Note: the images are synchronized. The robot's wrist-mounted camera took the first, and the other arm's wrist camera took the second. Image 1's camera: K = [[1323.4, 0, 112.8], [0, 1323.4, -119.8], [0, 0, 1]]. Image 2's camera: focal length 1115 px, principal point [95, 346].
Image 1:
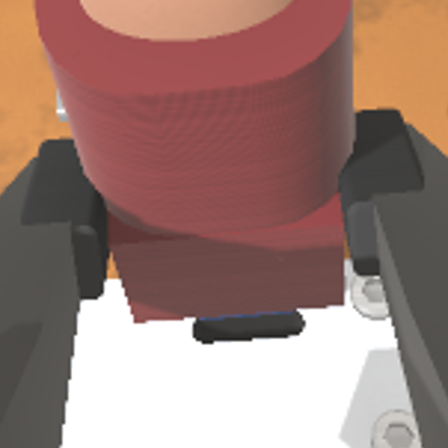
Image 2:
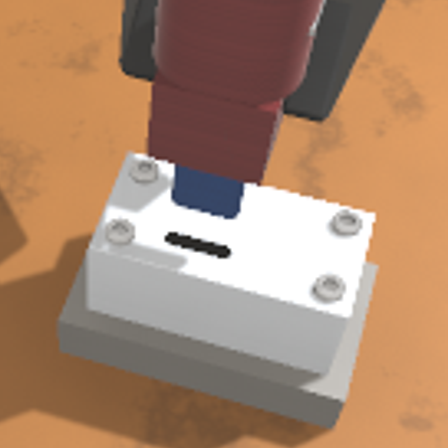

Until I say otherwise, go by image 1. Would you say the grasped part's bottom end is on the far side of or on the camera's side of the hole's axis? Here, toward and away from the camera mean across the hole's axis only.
Camera's side

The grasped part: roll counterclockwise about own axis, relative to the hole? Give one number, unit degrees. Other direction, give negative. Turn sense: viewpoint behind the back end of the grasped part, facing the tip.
0

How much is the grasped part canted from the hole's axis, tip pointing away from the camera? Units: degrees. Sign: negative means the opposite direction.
0

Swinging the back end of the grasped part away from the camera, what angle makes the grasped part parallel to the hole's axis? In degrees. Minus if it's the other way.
0
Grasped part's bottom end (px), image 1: [244, 303]
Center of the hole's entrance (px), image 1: [248, 326]
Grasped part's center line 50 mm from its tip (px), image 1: [209, 92]
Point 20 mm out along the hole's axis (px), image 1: [237, 261]
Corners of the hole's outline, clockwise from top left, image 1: [191, 317], [302, 308], [306, 336], [193, 345]
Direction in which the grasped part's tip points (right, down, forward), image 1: [0.14, 0.64, 0.76]
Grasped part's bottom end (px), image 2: [204, 206]
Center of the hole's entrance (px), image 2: [198, 245]
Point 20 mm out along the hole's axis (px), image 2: [207, 185]
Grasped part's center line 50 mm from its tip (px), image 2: [235, 21]
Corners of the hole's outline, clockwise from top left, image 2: [167, 230], [233, 247], [228, 260], [163, 243]
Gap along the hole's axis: 11 mm
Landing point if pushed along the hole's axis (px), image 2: [199, 239]
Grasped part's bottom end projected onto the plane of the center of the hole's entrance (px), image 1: [249, 338]

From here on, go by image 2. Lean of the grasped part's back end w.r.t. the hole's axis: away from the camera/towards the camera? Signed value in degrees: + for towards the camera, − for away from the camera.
0
